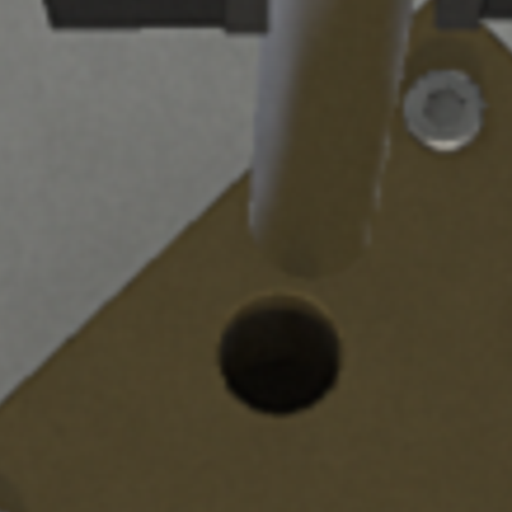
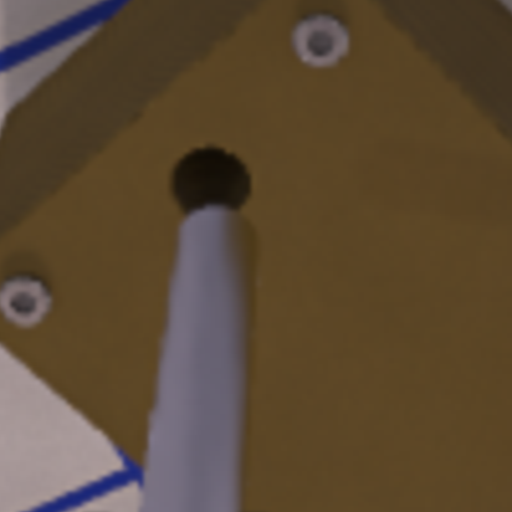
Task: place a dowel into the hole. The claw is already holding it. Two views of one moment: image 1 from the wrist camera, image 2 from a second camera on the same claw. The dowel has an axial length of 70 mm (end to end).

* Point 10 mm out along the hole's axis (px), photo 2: [203, 237]
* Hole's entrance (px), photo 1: [280, 353]
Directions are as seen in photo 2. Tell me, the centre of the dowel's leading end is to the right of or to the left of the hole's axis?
Right
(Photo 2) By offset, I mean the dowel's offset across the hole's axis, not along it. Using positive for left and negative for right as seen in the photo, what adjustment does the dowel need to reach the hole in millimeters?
+1.1 mm
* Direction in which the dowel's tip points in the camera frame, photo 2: [-0.02, -0.39, 0.92]
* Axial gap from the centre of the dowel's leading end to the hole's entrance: 18.1 mm
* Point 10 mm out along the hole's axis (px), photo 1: [280, 316]
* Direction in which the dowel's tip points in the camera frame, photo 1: [-0.03, 0.18, 0.98]
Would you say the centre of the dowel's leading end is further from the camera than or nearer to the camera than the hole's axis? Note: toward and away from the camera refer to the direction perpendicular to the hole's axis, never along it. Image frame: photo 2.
Nearer
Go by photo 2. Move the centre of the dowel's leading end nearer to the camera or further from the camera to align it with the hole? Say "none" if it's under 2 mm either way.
Further
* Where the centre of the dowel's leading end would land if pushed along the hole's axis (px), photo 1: [308, 291]
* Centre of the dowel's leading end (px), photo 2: [217, 244]
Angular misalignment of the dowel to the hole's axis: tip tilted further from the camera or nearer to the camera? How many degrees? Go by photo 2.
0°
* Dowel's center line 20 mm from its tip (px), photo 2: [204, 379]
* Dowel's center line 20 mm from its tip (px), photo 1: [323, 120]
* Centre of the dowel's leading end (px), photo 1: [312, 217]
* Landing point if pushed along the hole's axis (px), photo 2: [229, 147]
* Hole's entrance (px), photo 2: [211, 184]
